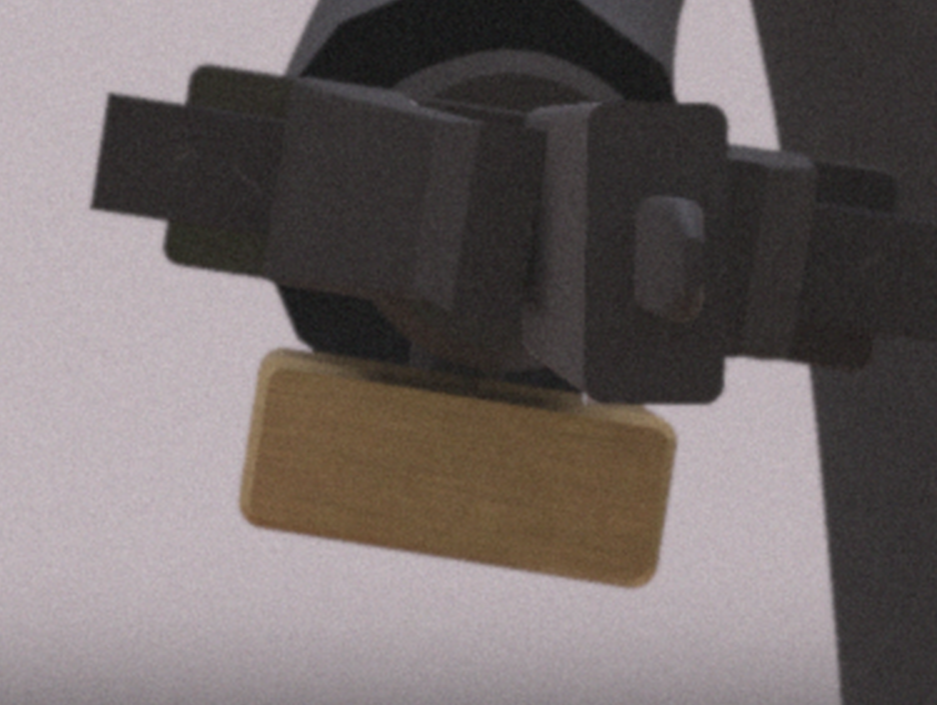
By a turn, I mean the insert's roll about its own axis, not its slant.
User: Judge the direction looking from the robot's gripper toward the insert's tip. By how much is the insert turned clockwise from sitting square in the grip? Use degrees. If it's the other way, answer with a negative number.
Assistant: 8

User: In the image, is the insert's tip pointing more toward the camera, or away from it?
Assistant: Toward
